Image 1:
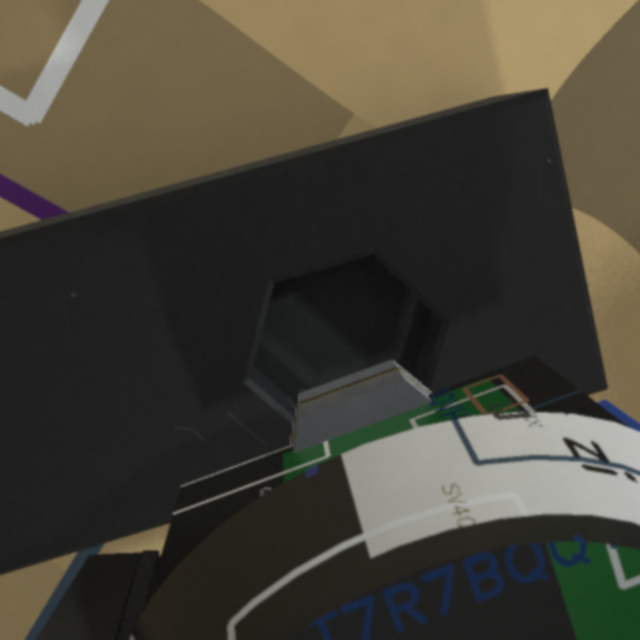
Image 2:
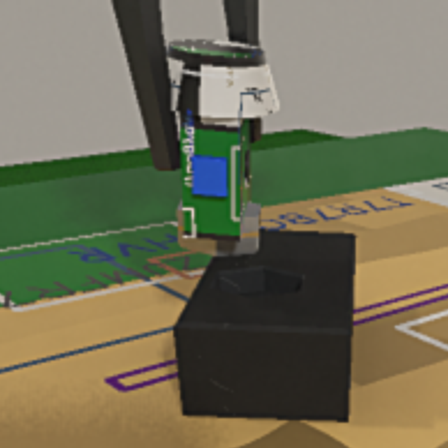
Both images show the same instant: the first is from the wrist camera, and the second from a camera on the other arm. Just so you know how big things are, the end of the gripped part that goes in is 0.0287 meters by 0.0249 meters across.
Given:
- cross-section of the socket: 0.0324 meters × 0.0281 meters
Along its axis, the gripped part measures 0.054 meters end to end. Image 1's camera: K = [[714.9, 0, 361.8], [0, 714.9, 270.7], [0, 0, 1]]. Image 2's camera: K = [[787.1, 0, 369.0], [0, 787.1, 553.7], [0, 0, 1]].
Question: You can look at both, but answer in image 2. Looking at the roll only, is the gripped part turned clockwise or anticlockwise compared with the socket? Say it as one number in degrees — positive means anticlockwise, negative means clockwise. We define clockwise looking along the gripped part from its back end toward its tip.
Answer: 3.5

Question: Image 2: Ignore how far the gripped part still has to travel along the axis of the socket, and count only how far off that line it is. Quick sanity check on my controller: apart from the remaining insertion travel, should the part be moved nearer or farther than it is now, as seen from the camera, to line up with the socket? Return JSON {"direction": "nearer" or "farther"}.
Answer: {"direction": "nearer"}

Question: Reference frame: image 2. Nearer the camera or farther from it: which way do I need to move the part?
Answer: Nearer the camera.

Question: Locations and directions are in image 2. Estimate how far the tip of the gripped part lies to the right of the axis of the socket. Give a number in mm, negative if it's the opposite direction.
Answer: -11.7

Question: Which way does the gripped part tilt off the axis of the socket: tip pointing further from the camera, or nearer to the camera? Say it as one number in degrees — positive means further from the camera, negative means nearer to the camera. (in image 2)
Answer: 0.7
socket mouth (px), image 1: (347, 351)
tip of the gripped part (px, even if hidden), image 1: (372, 449)
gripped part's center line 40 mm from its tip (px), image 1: (425, 612)
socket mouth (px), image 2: (258, 281)
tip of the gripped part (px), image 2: (220, 244)
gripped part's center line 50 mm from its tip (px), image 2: (217, 64)
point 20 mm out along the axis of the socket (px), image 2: (255, 217)
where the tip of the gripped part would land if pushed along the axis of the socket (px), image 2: (222, 278)
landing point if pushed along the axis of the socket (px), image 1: (362, 419)
